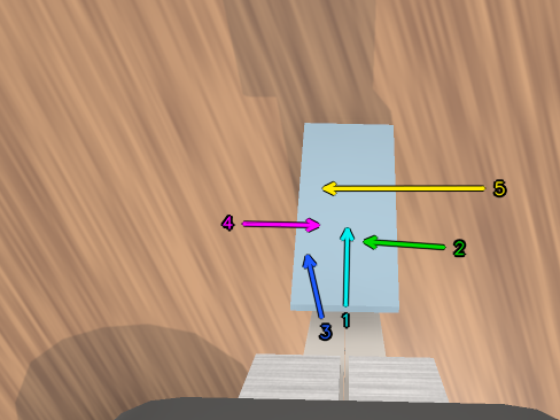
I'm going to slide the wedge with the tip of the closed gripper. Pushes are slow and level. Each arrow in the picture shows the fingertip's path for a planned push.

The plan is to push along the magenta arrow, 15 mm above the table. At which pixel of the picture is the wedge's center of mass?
[346, 224]

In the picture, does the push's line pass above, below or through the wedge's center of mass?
Through it

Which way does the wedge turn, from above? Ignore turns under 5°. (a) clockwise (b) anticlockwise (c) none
c
